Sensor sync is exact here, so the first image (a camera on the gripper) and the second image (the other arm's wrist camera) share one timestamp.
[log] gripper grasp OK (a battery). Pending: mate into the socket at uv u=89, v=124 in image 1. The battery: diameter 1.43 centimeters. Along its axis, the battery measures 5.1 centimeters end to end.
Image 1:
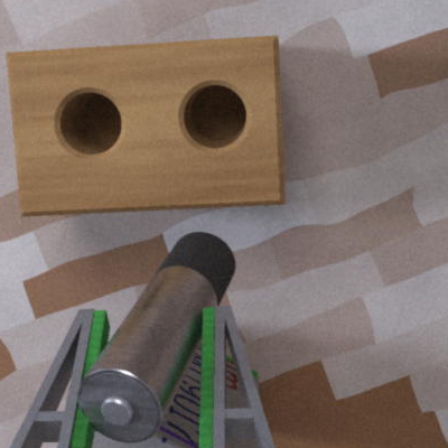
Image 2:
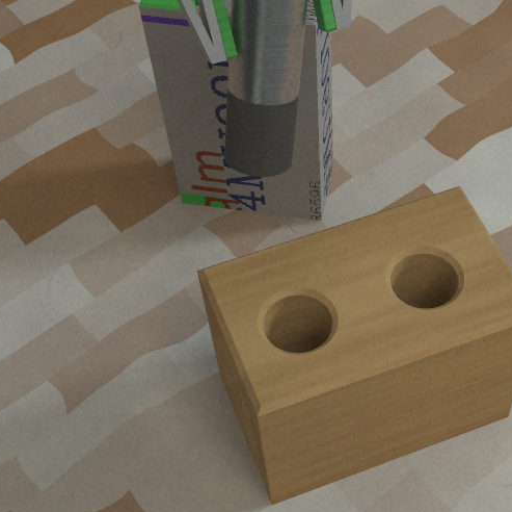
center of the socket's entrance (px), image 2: (424, 277)
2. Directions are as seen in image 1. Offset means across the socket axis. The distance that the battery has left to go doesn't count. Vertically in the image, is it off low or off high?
Low
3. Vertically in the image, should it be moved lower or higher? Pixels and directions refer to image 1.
Higher
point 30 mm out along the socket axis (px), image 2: (436, 181)
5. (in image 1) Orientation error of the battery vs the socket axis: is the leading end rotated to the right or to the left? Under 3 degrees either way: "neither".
right
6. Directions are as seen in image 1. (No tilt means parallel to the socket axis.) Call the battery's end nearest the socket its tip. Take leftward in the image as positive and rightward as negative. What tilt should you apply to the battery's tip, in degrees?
12.6°
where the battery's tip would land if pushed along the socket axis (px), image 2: (264, 213)
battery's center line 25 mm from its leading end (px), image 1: (168, 322)
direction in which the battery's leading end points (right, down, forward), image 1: [0.28, -0.38, 0.88]
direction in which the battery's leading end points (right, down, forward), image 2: [-0.12, 0.73, 0.67]
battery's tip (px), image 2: (258, 160)
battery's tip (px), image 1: (204, 260)
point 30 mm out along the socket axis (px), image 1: (58, 131)
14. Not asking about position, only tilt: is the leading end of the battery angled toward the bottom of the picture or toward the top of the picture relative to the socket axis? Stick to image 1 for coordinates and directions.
up
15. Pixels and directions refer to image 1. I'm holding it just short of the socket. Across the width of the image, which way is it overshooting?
To the right.
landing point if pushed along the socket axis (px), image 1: (207, 244)
